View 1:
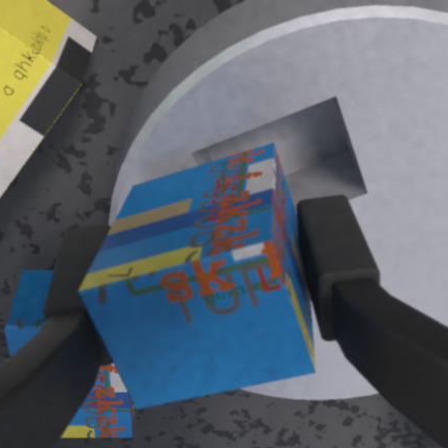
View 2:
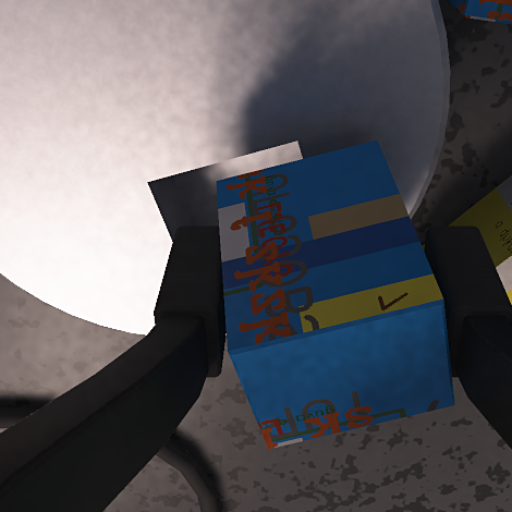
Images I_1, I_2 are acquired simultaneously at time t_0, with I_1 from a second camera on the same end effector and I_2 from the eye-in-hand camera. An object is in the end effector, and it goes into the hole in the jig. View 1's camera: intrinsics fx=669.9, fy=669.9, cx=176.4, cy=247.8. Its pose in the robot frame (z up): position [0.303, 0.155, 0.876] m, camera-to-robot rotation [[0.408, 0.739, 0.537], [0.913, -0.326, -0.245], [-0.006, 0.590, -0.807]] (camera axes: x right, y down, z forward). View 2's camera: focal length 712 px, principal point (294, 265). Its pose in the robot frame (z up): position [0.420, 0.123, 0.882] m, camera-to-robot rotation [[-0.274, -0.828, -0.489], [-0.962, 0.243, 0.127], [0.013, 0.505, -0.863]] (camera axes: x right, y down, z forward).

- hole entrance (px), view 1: (281, 173)
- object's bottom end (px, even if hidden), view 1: (220, 214)
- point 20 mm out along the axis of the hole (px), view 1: (296, 235)
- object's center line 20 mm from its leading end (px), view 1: (210, 267)
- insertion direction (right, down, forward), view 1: [0.01, -0.59, 0.81]
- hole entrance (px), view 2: (240, 215)
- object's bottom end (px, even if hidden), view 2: (308, 209)
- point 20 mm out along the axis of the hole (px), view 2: (233, 272)
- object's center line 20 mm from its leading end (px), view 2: (327, 287)
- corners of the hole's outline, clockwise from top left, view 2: (147, 182), (297, 140), (329, 246), (189, 282)
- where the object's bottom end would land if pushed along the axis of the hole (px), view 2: (307, 195)
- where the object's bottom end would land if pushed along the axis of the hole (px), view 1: (218, 198)

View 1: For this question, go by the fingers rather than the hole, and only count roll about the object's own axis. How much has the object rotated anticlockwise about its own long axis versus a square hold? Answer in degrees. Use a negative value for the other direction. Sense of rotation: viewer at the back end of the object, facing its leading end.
12

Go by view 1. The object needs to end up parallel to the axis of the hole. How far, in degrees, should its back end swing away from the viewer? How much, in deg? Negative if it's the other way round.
10

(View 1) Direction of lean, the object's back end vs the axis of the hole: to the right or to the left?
left

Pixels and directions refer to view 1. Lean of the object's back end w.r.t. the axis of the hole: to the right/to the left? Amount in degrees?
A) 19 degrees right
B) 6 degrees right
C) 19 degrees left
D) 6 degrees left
D

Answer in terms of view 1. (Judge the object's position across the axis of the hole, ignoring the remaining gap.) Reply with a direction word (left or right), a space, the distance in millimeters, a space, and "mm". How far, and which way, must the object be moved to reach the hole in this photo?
right 12 mm

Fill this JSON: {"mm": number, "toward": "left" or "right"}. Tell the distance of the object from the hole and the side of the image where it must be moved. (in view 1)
{"mm": 12, "toward": "right"}

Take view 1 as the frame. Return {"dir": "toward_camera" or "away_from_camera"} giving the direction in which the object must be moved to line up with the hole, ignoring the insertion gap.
{"dir": "toward_camera"}

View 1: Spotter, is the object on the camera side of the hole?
No

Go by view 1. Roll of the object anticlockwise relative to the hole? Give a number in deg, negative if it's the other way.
-3

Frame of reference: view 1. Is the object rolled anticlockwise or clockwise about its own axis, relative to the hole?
clockwise

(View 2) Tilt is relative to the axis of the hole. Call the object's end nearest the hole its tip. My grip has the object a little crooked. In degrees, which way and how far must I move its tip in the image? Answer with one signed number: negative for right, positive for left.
-7°
